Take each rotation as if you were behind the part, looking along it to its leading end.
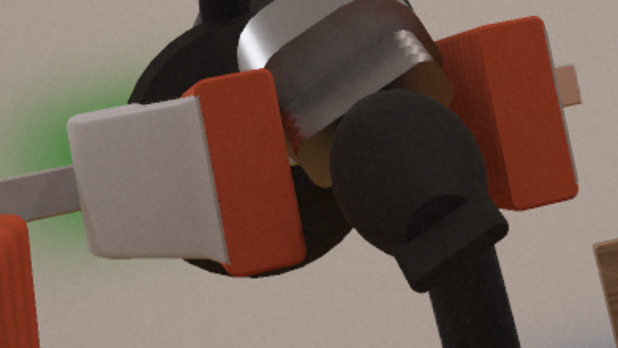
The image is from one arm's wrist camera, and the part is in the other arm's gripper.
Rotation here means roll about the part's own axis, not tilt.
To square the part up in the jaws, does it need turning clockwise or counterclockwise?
counterclockwise
